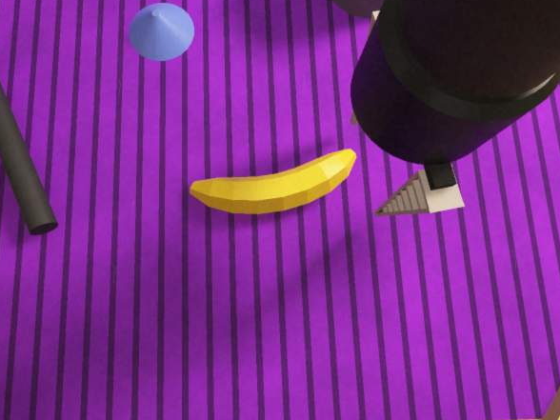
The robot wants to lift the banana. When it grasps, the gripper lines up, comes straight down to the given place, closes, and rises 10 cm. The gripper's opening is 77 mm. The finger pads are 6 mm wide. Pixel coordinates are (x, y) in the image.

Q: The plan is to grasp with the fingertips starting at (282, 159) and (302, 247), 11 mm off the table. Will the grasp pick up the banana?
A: Yes
